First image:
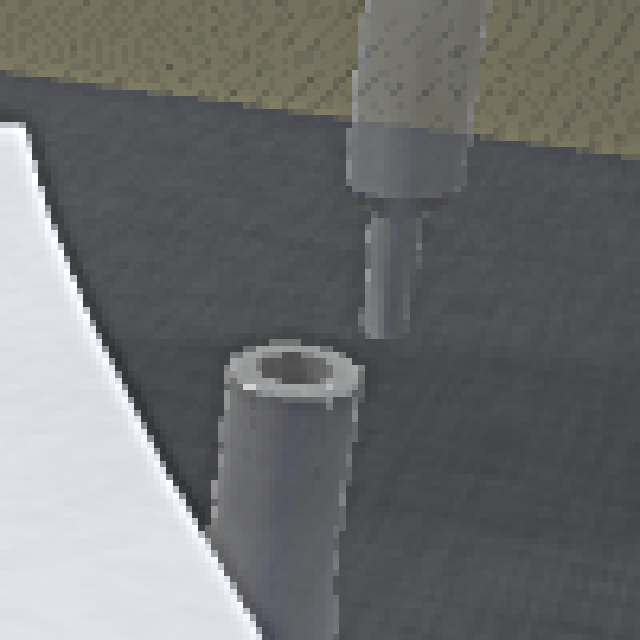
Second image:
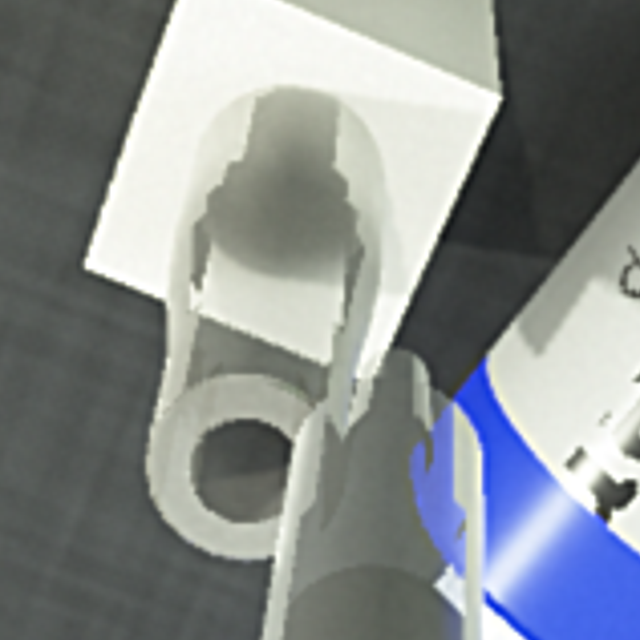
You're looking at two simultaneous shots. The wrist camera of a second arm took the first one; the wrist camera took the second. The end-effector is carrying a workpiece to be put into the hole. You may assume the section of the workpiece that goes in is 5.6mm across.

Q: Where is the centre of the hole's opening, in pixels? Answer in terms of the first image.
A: [295, 368]
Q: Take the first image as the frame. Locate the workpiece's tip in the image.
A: [383, 330]
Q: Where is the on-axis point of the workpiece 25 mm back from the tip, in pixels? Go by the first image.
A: [416, 83]
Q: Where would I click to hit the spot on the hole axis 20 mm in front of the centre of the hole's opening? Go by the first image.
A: [321, 172]
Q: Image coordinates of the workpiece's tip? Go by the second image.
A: [393, 380]
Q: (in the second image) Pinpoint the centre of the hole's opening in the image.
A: [245, 471]
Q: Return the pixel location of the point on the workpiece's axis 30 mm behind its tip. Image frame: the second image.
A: [379, 566]
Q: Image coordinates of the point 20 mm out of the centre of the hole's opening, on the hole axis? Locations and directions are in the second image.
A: [226, 605]
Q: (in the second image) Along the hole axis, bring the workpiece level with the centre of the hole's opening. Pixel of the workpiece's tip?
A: [393, 373]
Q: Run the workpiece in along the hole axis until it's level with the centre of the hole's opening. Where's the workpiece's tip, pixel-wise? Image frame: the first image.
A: [381, 342]
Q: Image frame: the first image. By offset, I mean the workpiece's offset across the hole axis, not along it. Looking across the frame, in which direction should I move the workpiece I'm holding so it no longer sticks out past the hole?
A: To the left.
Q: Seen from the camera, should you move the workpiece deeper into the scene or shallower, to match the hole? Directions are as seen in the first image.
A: Shallower
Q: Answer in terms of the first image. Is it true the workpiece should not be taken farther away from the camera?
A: Yes
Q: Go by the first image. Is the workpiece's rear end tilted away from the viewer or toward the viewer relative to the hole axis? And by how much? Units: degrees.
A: Away, 1.9 degrees
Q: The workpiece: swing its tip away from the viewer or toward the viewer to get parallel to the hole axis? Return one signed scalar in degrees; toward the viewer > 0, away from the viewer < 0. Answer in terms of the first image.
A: -1.9
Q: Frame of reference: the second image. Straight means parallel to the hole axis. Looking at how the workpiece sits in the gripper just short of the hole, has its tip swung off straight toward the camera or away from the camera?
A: Its tip has swung 2.0° away from the camera.
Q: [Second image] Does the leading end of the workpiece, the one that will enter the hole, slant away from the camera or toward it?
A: away
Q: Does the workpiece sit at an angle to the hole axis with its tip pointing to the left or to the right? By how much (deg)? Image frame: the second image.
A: Right, 1.1 degrees
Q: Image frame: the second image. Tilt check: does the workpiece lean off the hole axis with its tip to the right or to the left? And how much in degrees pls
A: Right, 1.1 degrees
